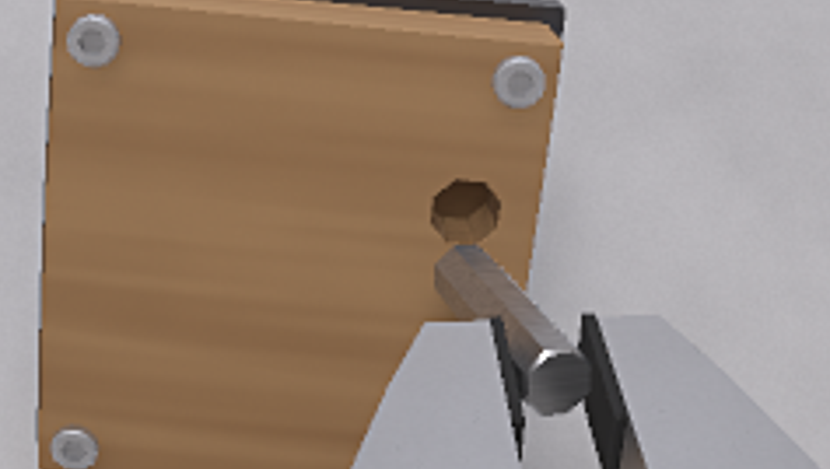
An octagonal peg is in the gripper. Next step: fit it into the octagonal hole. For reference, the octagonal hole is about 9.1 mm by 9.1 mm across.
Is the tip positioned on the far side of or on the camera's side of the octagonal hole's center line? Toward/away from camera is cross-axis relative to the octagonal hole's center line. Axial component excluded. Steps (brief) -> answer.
Tip at (463, 272), octagonal hole at (466, 213)
Gap along the axis ≈ 8.4 mm
Pushed straight in, it lands at (456, 249)
Its miss has a component of 31.1 px away from the camera
Scale that way ≈ 6.86 px/mm
Offset = 31.1 / 6.86 = 4.5 mm
Final answer: Far side
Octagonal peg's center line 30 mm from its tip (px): (543, 365)
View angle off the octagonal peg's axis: 27°
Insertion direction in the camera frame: [-0.03, -0.20, 0.98]
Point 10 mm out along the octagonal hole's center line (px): (475, 239)
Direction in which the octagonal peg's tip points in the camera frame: [-0.22, -0.17, 0.96]
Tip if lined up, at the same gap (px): (473, 235)
